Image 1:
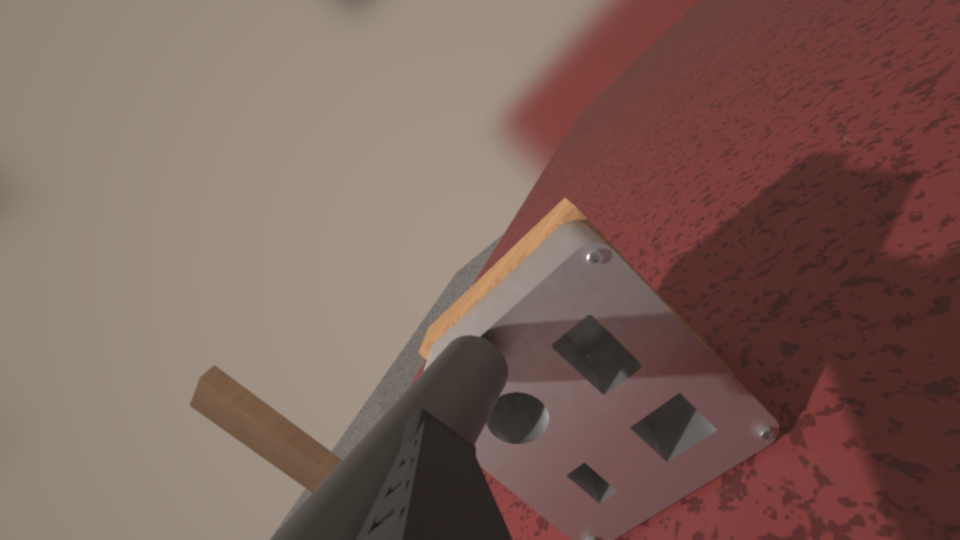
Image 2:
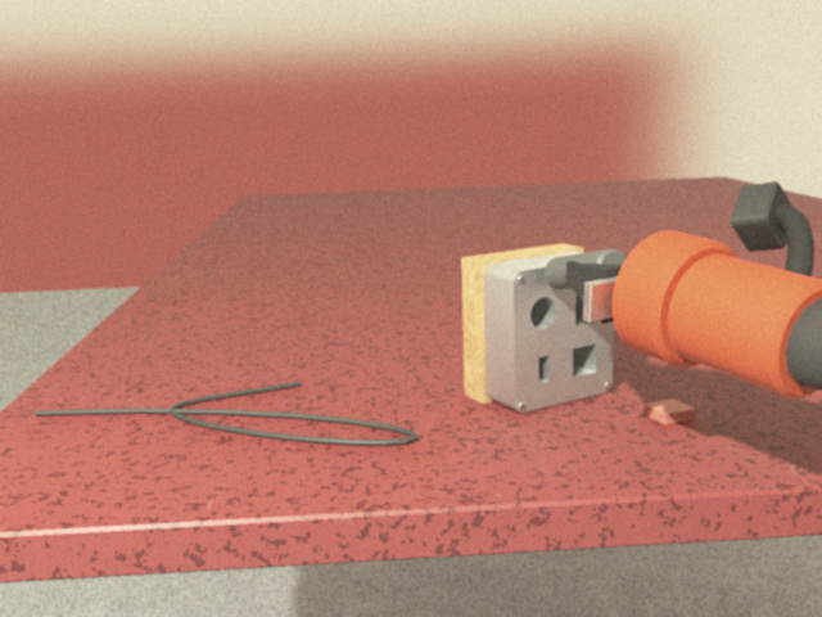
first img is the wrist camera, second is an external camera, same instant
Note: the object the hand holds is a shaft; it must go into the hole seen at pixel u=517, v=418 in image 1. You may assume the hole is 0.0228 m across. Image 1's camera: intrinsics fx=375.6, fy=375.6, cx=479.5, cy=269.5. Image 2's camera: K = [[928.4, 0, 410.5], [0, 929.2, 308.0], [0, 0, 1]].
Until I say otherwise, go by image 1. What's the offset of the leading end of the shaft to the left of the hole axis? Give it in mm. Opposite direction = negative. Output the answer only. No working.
14
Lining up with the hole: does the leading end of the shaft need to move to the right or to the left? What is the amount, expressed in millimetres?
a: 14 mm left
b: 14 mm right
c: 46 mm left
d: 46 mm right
b
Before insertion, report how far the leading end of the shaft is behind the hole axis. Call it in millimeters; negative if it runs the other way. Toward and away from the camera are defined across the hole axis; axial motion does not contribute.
-26
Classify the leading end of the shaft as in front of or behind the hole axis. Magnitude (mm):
26 mm in front
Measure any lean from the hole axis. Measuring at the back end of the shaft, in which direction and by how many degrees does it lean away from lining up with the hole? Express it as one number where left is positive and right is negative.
+17°
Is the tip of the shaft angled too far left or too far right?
Too far right
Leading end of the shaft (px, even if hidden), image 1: (477, 363)
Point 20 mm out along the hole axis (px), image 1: (519, 463)
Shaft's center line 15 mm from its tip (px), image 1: (459, 389)
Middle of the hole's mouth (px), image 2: (543, 313)
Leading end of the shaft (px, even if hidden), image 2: (557, 273)
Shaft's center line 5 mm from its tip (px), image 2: (561, 273)
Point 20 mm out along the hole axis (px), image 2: (562, 318)
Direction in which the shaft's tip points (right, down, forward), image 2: [-0.31, 0.02, 0.95]
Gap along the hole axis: 5 mm
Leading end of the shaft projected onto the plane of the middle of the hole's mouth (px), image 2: (553, 272)
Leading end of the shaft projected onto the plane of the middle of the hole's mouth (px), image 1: (477, 355)
